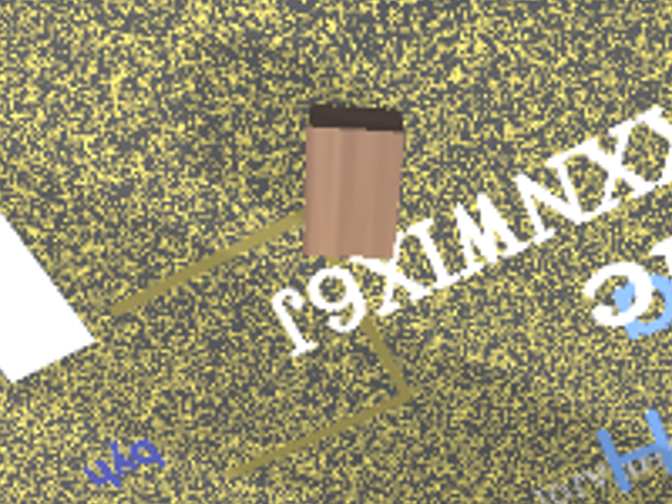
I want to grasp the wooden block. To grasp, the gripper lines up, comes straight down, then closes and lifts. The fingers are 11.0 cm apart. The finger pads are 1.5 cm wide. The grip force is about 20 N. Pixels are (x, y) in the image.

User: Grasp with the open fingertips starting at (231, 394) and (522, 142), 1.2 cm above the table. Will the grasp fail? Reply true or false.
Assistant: true
